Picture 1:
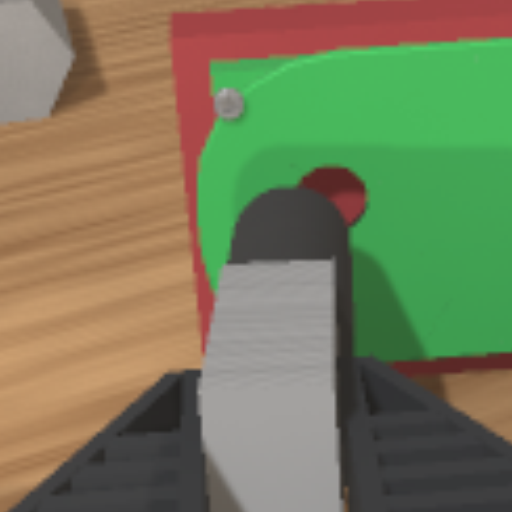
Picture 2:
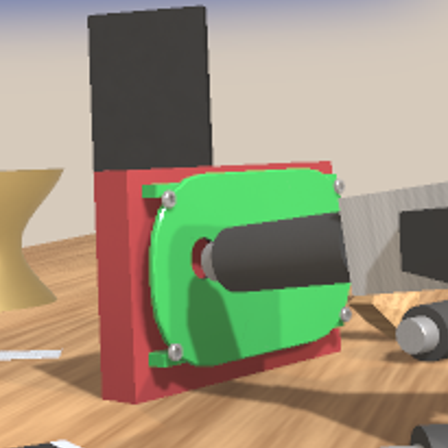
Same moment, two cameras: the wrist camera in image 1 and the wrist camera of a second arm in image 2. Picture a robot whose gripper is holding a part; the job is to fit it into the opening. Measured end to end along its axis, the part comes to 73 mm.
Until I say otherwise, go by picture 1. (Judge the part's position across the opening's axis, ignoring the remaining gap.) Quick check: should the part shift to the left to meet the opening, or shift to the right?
It should shift to the right.

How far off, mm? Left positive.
5.5 mm

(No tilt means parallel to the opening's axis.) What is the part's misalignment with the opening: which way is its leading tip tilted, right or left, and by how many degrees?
Right, 3 degrees

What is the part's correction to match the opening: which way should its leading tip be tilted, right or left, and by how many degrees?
Left, 3 degrees

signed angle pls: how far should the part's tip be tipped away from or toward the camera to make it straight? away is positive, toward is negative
-7°

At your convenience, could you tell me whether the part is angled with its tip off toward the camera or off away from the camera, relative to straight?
Away

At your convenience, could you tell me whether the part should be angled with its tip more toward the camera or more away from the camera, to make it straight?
Toward
